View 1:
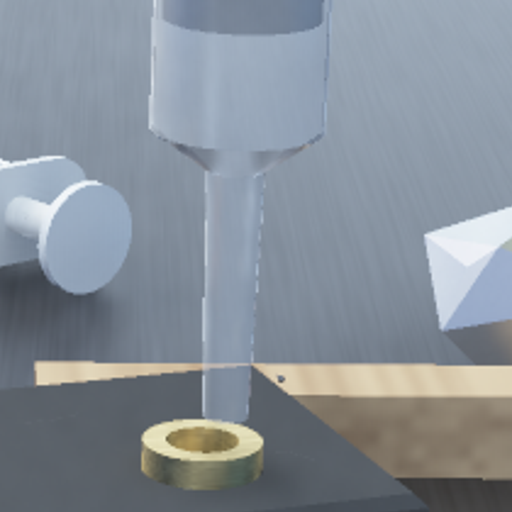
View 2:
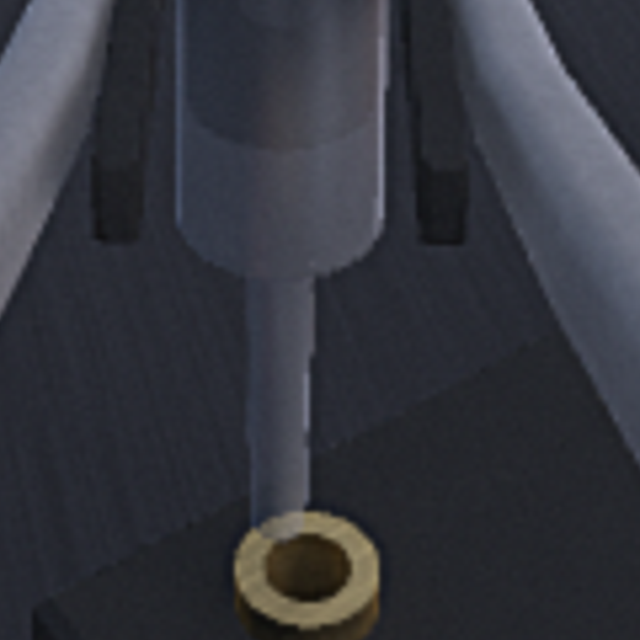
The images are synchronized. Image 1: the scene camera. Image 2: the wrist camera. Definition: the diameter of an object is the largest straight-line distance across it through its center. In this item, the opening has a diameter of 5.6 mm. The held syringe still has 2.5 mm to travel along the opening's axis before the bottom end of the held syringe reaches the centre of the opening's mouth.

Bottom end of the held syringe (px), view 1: (225, 416)
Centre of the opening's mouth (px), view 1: (202, 439)
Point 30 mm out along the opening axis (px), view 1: (218, 44)
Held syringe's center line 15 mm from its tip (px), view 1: (233, 221)
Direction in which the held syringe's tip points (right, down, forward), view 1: [-0.02, 0.93, 0.37]
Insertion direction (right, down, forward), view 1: [-0.02, 0.93, 0.37]
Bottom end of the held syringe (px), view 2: (277, 520)
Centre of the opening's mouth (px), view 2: (307, 567)
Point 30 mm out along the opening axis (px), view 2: (311, 138)
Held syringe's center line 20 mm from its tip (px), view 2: (279, 238)
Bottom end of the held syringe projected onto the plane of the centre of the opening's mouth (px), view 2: (277, 554)
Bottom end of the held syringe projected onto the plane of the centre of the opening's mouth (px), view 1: (223, 447)
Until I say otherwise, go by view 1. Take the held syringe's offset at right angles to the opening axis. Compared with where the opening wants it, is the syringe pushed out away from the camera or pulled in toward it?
Pulled in
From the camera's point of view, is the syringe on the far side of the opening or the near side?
The near side
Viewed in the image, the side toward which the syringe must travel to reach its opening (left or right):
Left
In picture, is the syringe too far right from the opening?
Yes
